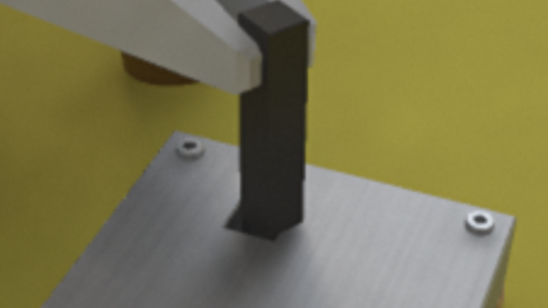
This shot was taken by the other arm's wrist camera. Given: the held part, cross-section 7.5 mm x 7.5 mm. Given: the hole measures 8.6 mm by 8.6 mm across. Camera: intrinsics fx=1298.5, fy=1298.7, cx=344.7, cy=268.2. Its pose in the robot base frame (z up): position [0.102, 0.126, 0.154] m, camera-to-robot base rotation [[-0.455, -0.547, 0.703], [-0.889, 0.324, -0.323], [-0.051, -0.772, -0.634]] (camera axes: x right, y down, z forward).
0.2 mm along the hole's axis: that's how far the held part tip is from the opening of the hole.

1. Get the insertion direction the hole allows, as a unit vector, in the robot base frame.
[0.09, 0.09, -0.99]
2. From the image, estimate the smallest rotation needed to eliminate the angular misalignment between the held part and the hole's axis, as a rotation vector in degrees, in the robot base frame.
[1, 0, 0]
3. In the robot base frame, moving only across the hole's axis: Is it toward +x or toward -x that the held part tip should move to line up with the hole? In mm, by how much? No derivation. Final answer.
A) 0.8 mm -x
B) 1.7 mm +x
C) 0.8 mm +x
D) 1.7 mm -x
B
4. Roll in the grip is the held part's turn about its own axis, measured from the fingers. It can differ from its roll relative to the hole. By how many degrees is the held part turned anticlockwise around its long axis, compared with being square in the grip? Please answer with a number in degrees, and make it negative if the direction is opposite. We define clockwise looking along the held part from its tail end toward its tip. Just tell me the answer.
0
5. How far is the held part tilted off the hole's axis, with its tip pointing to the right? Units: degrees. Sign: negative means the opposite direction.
1
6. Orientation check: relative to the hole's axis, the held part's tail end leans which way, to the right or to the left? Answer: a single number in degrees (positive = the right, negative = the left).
-1
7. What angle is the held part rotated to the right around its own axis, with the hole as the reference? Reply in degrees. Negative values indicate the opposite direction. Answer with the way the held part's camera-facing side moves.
-33
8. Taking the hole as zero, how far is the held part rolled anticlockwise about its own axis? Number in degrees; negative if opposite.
-33
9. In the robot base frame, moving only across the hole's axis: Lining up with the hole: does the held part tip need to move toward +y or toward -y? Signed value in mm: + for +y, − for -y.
1.7
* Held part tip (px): (271, 220)
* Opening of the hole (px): (257, 218)
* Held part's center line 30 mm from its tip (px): (273, 67)
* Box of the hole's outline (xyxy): [224, 196, 291, 239]
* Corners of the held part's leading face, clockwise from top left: (239, 217), (276, 200), (303, 223), (267, 241)
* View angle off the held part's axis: 50°
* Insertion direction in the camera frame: [-0.07, 0.75, 0.66]
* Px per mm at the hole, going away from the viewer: 3.8
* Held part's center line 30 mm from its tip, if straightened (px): (277, 67)
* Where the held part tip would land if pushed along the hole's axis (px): (271, 221)
